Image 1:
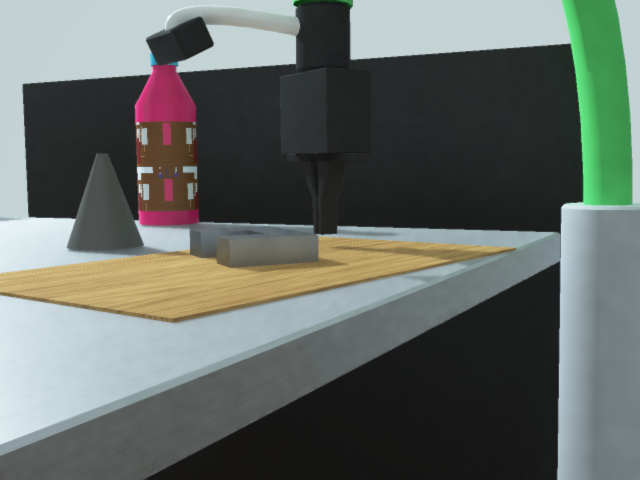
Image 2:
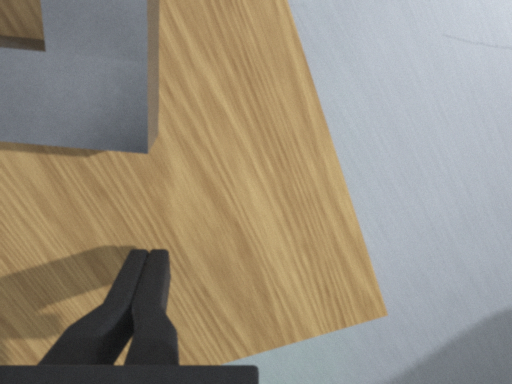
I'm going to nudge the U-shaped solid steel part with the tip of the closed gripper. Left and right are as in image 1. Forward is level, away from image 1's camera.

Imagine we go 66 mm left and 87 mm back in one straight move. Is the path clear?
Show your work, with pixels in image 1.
Path of the gripper's tip: (325, 233) to (230, 246)
Height above the table: 10 mm to 10 mm
After 46 mm, a finger hits the U-shaped solid steel part at (276, 227).
Answer: No.
